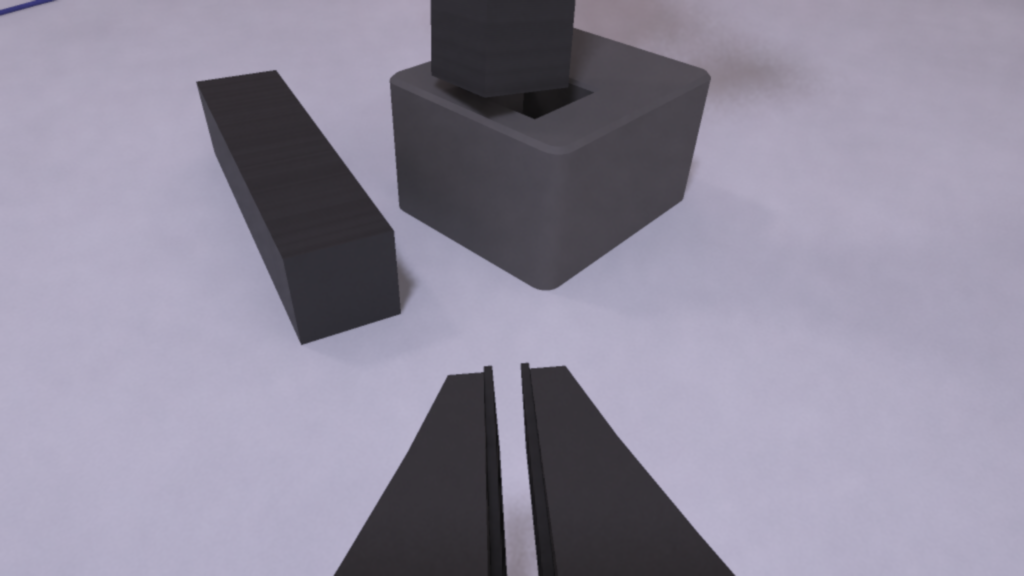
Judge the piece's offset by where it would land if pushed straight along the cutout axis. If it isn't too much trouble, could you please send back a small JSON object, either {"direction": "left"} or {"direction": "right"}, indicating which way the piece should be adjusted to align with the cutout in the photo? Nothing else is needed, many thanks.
{"direction": "right"}

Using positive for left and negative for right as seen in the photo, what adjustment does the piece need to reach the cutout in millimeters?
-7.8 mm

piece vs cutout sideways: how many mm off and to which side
7.8 mm, left

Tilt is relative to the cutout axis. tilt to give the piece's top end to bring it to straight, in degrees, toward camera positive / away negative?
+9°

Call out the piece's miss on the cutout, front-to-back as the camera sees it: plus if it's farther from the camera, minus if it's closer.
-6.3 mm
